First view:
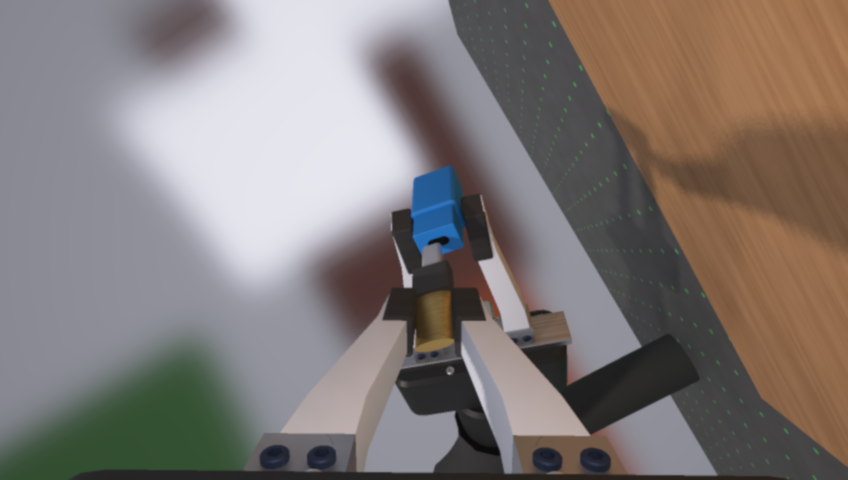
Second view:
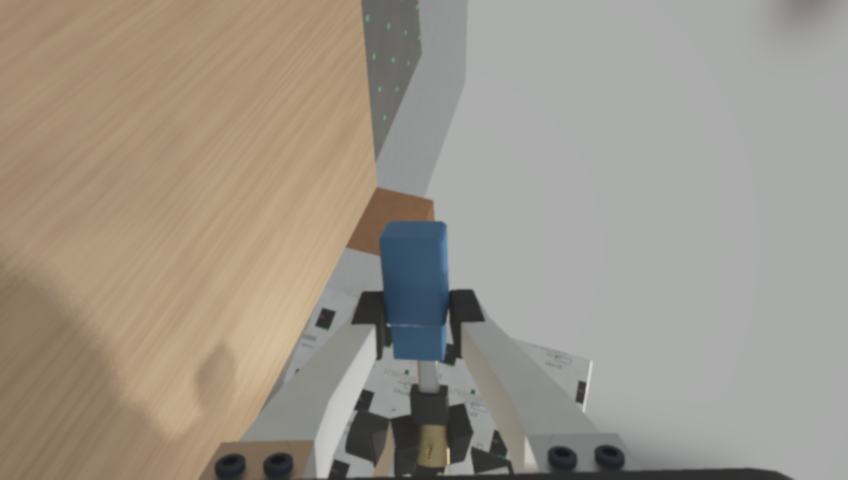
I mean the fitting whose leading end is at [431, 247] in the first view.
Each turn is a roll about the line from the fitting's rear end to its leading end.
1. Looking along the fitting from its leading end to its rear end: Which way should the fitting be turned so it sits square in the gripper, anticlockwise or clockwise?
Anticlockwise
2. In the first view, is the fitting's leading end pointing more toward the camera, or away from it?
Away
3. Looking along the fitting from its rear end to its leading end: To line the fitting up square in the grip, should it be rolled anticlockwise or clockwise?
Clockwise
